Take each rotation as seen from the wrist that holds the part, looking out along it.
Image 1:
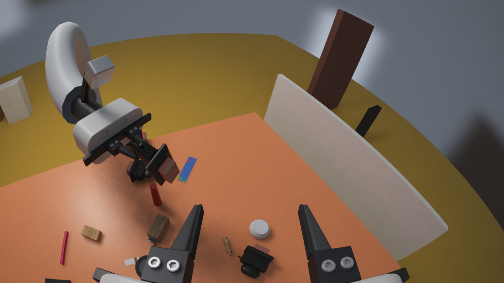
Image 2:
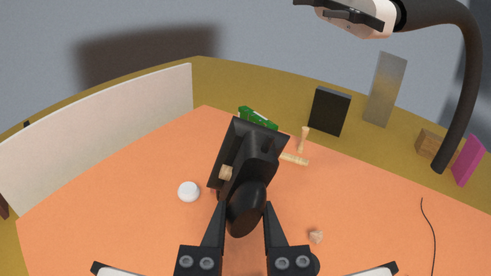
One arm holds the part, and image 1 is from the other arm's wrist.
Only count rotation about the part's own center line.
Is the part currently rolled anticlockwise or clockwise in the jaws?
clockwise
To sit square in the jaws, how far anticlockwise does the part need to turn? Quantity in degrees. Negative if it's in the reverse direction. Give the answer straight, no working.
21
